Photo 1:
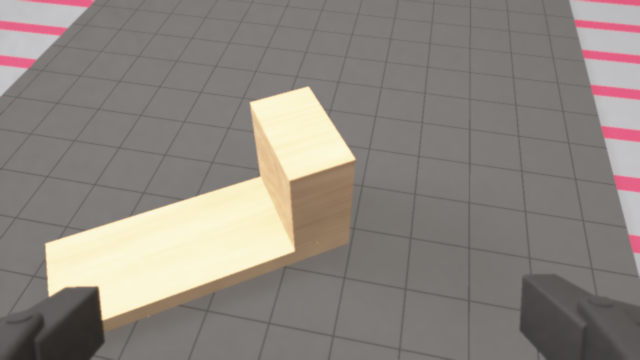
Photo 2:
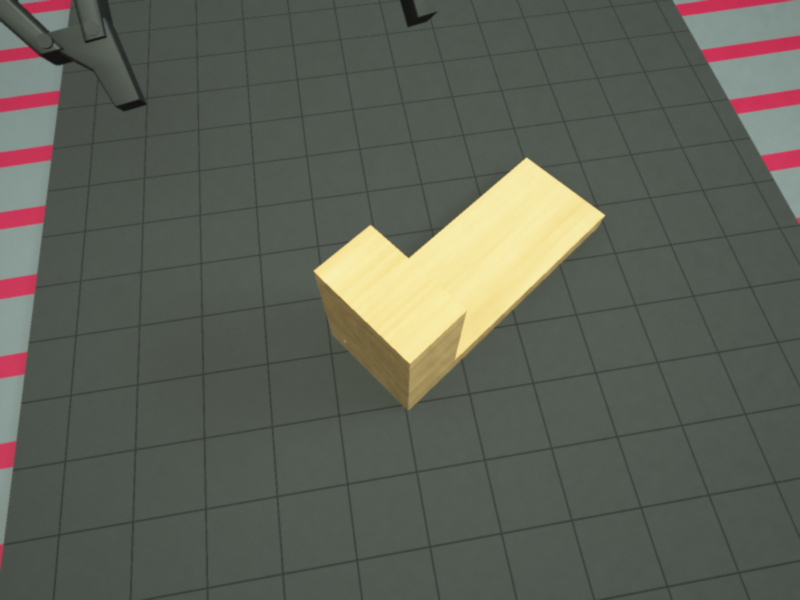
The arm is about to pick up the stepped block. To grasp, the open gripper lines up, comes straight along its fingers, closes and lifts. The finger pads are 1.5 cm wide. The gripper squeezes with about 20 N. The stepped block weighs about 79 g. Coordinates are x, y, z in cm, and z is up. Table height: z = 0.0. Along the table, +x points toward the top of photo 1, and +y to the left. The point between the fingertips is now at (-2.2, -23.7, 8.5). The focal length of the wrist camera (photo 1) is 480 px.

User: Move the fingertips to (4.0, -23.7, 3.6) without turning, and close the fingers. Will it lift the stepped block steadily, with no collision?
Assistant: No

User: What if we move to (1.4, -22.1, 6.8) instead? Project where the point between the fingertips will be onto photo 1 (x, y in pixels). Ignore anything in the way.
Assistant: (264, 231)

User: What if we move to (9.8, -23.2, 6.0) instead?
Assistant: (304, 86)

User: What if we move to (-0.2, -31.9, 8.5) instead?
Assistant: (608, 242)

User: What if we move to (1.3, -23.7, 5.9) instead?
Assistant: (315, 247)

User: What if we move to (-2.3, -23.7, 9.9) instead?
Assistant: (312, 288)
